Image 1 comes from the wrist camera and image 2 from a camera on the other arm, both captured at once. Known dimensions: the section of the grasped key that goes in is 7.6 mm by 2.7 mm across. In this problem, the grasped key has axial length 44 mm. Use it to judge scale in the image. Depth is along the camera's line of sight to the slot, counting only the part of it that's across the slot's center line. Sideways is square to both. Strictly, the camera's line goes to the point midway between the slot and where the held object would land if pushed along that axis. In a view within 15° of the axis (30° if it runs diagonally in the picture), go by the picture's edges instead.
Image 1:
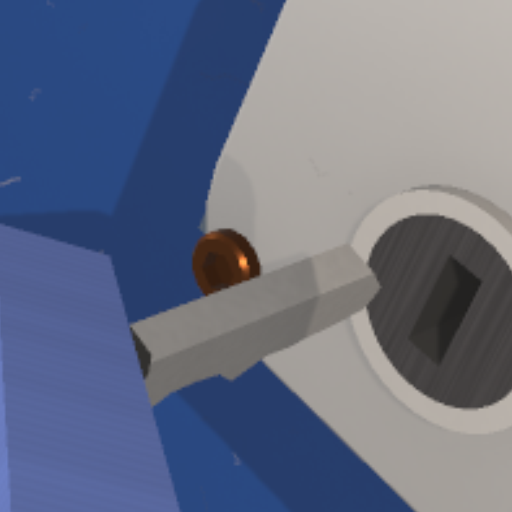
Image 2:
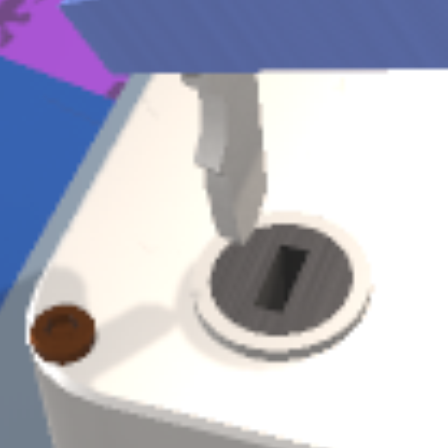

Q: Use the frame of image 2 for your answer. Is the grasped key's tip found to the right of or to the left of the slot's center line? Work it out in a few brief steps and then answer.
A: Tip at (236, 232), slot at (281, 278)
Gap along the axis ≈ 5.0 mm
Pushed straight in, it lands at (240, 265)
Its miss has a component of 39.6 px to the left
Scale that way ≈ 10.56 px/mm
Offset = 39.6 / 10.56 = 3.8 mm
=> Left

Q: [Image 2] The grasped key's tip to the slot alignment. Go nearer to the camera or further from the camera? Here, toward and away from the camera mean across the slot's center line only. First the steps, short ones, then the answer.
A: Image 2: tip at (236, 232), slot at (281, 278)
Image 1: tip at (360, 283), slot at (444, 310)
Let g be the gap along the axis, d the offset away from image 2's camera, and s the offset to the right in image 2
s ≈ -3.8 mm
In image 2 it looks 4.7 mm out along the axis: 0.63 g + 0.77 d + 0.01 s = 4.7
In image 1 it looks 4.5 mm out along the axis: 0.61 g - 0.46 d - 0.64 s = 4.5
Solving: g = 5.0 mm, d = 2.1 mm
=> Nearer

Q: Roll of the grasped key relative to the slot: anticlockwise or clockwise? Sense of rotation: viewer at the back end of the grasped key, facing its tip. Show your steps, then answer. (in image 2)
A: Across its tip, its midline runs from (224, 227) to (249, 236)
Matched to the slot, that would run from (223, 229) to (250, 235)
So it's rolled about 10° clockwise
=> Clockwise
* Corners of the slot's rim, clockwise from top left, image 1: (449, 254), (482, 281), (439, 366), (407, 338)
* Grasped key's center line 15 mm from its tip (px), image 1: (221, 338)
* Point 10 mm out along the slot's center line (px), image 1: (360, 347)
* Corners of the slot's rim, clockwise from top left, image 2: (280, 244), (309, 251), (282, 313), (252, 306)
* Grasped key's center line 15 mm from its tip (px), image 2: (224, 122)
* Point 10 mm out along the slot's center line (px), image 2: (275, 209)
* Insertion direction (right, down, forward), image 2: [-0.01, 0.69, 0.73]
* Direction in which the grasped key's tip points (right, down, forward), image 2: [-0.01, 0.68, 0.73]
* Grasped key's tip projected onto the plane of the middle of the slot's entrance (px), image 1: (400, 266)
